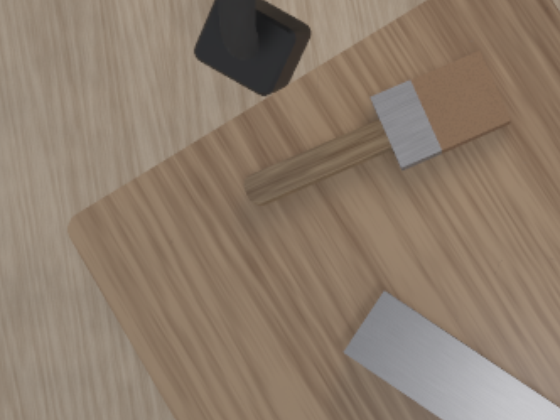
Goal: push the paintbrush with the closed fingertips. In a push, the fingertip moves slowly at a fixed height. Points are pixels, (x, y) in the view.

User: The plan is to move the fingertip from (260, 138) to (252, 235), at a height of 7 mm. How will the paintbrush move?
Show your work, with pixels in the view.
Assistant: In the view, it goes mostly down.
The center of mass is at (394, 130).
The push's line passes left of the center of mass.
Pushing down, left of the center of mass, turns it counterclockwise.
Answer: It slides, and turns counterclockwise by about 15° (seen from above).
